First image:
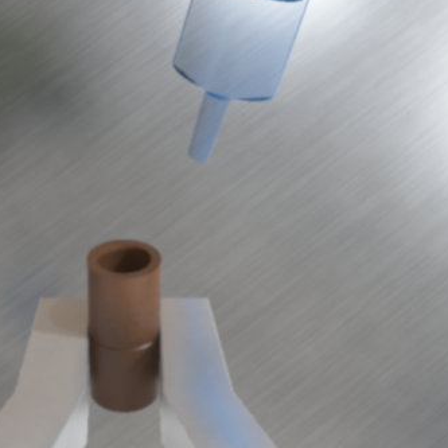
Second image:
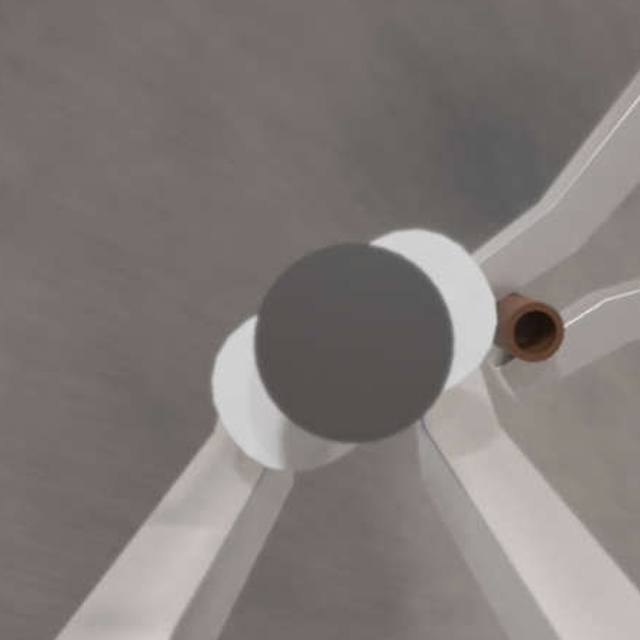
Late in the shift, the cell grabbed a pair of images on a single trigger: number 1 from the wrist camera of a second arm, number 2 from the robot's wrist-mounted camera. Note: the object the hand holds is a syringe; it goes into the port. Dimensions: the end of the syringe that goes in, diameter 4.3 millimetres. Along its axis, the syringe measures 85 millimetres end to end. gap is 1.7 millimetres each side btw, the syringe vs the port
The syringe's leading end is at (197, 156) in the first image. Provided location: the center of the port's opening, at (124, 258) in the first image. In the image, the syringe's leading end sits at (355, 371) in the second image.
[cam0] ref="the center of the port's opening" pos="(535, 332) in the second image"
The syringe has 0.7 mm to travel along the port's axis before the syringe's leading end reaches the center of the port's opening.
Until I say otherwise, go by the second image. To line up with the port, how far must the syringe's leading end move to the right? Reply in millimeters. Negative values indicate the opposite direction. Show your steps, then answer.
Tip at (355, 371), port at (535, 332)
Gap along the axis ≈ 0.7 mm
Pushed straight in, it lands at (354, 370)
Its miss has a component of 180.2 px to the left
Scale that way ≈ 5.77 px/mm
Offset = 180.2 / 5.77 = 31.2 mm
=> +31.2
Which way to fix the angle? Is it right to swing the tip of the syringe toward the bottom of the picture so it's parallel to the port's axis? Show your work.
Tip at (355, 371)
50 mm back along its center line: (354, 358)
If it were straight, that would be at (418, 438)
The difference has a component of 79.0 px toward the top of the picture
At about 7.67 px/mm, that's 79.0 / 7.67 = 10.3 mm
Its rear end leans asin(10.3 / 50) = 12° that way, so its tip points toward the bottom of the picture
=> No
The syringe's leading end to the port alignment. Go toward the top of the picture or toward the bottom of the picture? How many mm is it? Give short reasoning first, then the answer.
Tip at (355, 371), port at (535, 332)
Gap along the axis ≈ 0.7 mm
Pushed straight in, it lands at (354, 370)
Its miss has a component of 33.9 px toward the bottom of the picture
Scale that way ≈ 5.82 px/mm
Offset = 33.9 / 5.82 = 5.8 mm
=> Up, 5.8 mm
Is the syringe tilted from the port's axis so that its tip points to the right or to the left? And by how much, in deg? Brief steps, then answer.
Tip at (355, 371)
50 mm back along its center line: (354, 358)
If it were straight, that would be at (418, 438)
The difference has a component of 62.3 px to the left
At about 7.7 px/mm, that's 62.3 / 7.7 = 8.1 mm
Its rear end leans asin(8.1 / 50) = 9° that way, so its tip points to the right
=> Right, 9 degrees
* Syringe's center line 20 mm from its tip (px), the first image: (236, 38)
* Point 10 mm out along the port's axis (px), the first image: (124, 195)
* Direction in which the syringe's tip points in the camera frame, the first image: [-0.26, 0.79, 0.56]
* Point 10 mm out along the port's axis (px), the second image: (553, 341)
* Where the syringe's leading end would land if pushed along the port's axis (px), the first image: (197, 160)
